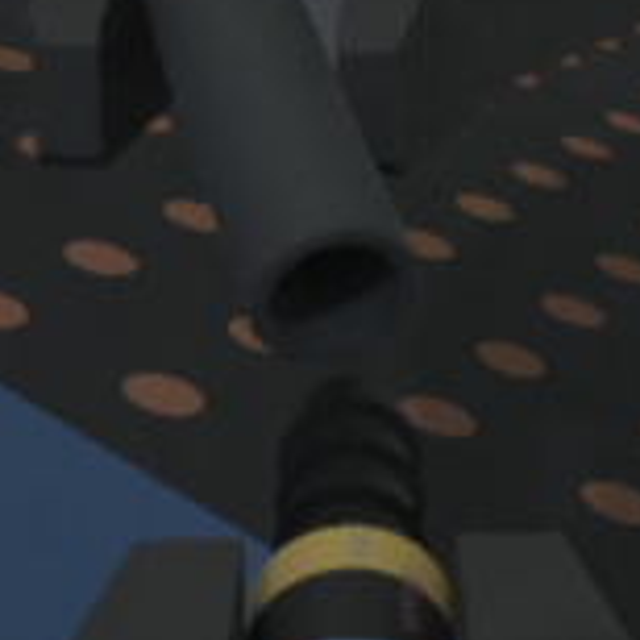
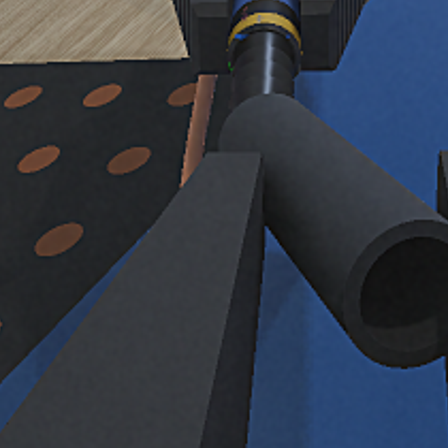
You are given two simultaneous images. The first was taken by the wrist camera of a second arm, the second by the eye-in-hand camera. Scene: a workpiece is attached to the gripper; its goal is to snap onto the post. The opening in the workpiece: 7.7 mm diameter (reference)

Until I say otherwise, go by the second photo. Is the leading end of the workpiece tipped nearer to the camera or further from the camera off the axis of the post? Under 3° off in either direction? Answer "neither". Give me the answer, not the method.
Further

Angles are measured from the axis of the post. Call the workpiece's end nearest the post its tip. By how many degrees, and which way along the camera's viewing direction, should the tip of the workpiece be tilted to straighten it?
15° toward the camera

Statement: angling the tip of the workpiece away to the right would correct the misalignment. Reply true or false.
true

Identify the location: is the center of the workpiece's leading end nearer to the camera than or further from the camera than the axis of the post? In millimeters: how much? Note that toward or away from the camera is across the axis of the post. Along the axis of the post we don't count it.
Nearer, 2.6 mm

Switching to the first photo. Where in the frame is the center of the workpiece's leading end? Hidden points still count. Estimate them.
(336, 298)

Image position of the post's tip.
(350, 422)

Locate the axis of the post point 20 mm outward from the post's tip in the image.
(350, 254)

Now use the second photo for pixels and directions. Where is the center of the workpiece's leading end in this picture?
(267, 141)

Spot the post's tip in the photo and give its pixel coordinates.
(261, 120)

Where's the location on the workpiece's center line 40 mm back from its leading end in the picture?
(409, 288)

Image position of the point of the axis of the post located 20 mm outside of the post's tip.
(257, 225)

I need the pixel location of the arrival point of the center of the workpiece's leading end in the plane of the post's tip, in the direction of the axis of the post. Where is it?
(268, 99)

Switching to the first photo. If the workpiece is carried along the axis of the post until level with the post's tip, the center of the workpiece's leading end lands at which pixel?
(334, 379)

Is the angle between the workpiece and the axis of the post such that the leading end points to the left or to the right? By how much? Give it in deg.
Right, 15°

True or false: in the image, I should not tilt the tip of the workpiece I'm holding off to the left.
False

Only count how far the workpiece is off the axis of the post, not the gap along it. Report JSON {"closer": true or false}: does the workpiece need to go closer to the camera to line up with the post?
{"closer": false}
